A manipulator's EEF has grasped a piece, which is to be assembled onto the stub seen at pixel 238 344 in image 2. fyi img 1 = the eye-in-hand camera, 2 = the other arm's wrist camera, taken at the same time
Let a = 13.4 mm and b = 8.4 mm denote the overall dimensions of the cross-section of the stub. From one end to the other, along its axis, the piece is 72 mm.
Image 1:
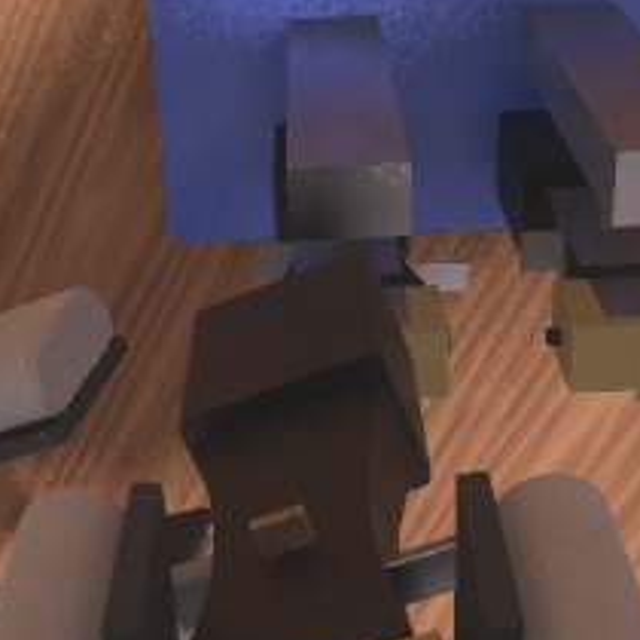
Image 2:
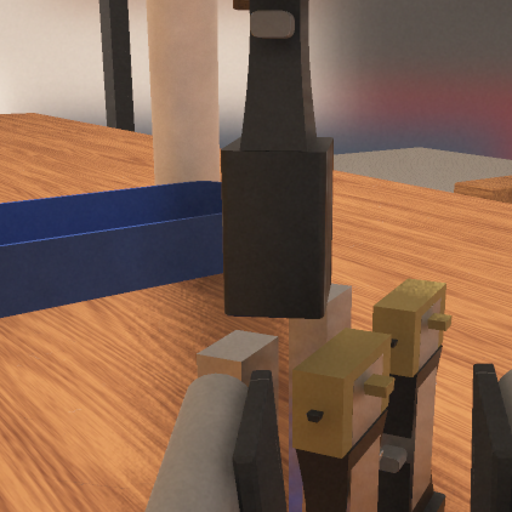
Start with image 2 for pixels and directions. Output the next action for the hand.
Roll the piece 20° clockwise, as seen from its rear end. Shift the piece 6.9 mm to the left and 9.8 mm further from the camera. Then guide it straight on.
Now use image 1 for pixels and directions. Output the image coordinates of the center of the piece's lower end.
(304, 337)
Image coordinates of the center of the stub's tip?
(349, 202)
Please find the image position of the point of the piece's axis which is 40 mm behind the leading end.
(306, 559)
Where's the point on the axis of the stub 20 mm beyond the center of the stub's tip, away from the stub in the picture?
(356, 276)
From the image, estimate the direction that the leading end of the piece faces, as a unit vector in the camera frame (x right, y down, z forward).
[0.06, -0.46, 0.89]
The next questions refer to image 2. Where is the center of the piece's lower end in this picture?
(281, 298)
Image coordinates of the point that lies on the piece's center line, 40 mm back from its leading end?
(280, 25)
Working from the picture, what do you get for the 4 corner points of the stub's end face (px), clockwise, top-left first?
(196, 353), (236, 329), (278, 336), (241, 361)
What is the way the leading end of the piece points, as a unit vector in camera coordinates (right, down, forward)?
[-0.01, 0.96, 0.29]
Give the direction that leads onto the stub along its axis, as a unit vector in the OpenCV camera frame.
[-0.01, 0.96, 0.29]
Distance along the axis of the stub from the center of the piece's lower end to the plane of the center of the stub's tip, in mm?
11.2 mm
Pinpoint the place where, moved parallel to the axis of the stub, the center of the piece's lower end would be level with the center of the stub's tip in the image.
(281, 365)
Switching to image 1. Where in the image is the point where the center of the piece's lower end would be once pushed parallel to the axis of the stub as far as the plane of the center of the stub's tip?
(303, 294)
